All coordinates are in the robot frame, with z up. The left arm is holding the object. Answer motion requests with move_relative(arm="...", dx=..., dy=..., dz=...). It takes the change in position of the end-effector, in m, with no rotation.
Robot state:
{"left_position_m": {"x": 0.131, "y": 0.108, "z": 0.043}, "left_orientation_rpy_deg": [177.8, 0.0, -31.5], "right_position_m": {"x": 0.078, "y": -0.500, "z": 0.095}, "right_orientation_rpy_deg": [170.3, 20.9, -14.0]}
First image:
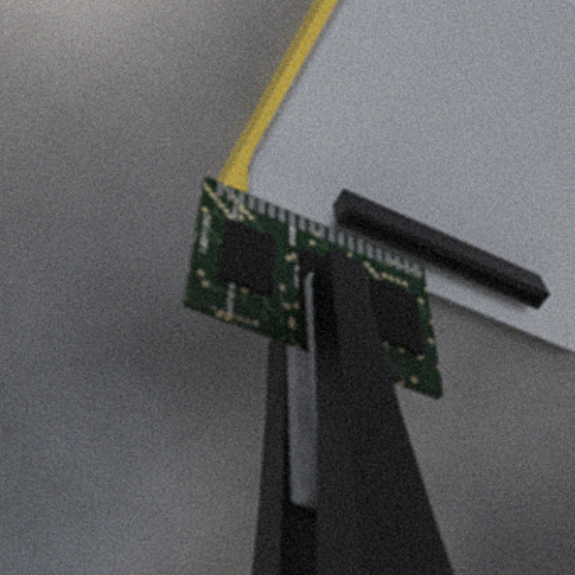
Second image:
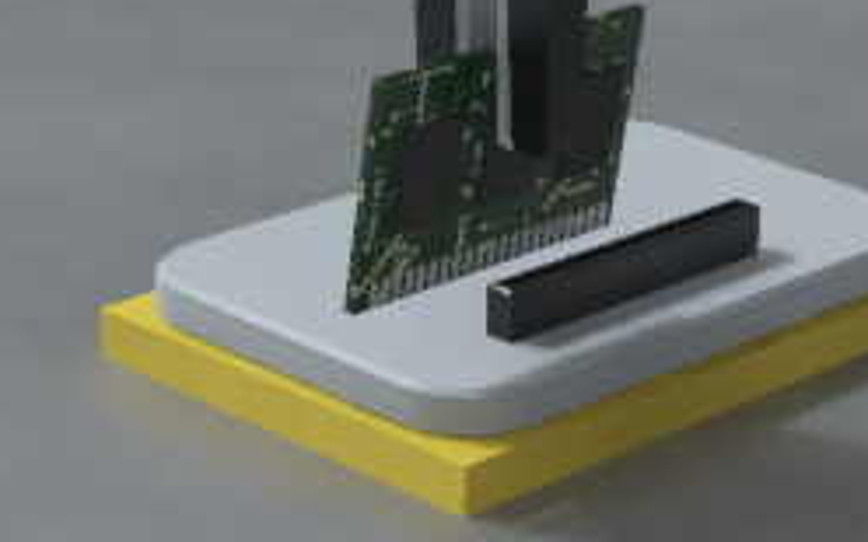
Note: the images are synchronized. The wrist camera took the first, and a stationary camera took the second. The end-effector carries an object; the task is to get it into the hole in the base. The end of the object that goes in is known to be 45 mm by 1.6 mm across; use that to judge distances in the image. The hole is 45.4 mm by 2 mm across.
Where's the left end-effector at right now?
{"x": 0.131, "y": 0.108, "z": 0.043}
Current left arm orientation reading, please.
[177.8, 0.0, -31.5]
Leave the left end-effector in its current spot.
move_relative(arm="left", dx=0.000, dy=0.000, dz=0.000)
